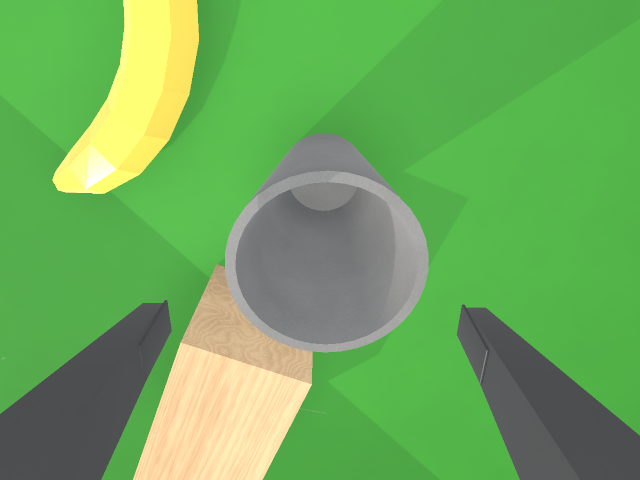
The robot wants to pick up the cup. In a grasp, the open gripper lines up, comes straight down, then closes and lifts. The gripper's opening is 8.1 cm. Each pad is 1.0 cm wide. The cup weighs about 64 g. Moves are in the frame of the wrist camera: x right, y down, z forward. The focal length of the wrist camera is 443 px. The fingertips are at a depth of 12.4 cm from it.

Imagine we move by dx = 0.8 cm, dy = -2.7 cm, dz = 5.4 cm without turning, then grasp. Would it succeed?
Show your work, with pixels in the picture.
Open fingertips: (234, 224) and (435, 227)
Their height above the table: 7.5 cm
Way in: clear.
The fingers overlap it by 3.7 cm from their tips.
Width at the pads: 6.3 cm
Once gripped, the pads press on it head-on.
Weight: about 64 g
Center of mass: (324, 209), 0.2 cm horizontally from the middle of where it's gripped
The pads can hold that.
Answer: Yes

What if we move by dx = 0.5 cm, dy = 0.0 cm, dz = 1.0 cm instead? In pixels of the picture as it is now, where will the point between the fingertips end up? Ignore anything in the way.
(333, 311)

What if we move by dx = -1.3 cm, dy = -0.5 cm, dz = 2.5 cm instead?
(277, 289)

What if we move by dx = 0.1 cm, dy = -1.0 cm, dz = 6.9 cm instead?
(319, 267)

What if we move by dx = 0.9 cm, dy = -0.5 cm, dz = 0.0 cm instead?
(347, 298)

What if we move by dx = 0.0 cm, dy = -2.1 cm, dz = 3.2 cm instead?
(315, 241)

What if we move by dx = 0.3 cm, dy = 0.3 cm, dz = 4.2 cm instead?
(323, 305)

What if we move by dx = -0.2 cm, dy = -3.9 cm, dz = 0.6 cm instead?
(308, 181)
